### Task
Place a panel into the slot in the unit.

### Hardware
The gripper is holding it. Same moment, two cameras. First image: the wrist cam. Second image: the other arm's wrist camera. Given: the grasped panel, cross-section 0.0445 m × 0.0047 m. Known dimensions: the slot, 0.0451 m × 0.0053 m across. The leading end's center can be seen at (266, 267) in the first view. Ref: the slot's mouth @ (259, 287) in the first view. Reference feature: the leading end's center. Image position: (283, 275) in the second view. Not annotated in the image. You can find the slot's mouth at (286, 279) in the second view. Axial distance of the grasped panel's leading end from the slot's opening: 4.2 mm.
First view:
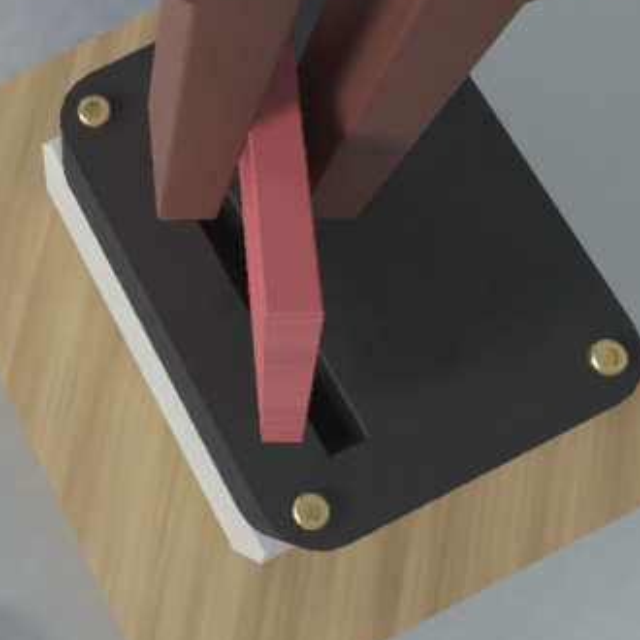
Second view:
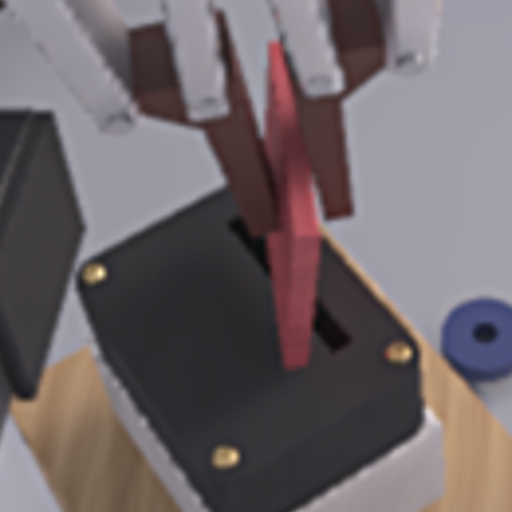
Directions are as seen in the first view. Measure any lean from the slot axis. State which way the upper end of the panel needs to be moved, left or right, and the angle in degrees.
Right, 7.4 degrees
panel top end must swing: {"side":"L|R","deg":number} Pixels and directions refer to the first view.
{"side":"R","deg":7.4}
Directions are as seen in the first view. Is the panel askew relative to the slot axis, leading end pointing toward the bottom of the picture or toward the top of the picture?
Down
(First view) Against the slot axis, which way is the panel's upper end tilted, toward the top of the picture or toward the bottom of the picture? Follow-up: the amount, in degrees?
9.7 degrees up
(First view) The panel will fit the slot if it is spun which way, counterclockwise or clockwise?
counterclockwise
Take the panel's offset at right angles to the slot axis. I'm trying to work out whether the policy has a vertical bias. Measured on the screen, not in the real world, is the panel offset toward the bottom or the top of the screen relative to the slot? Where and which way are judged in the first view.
Top
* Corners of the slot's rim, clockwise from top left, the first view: (159, 149), (194, 132), (367, 437), (330, 456)
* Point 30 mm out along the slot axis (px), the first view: (300, 245)
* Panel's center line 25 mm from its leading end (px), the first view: (267, 192)
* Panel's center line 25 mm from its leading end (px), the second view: (287, 213)
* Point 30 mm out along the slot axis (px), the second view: (269, 188)
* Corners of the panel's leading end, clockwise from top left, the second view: (261, 189), (282, 188), (307, 366), (284, 368)
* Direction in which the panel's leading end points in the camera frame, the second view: [-0.17, 0.52, 0.84]
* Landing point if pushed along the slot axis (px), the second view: (285, 286)
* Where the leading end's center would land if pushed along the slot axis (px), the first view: (261, 272)
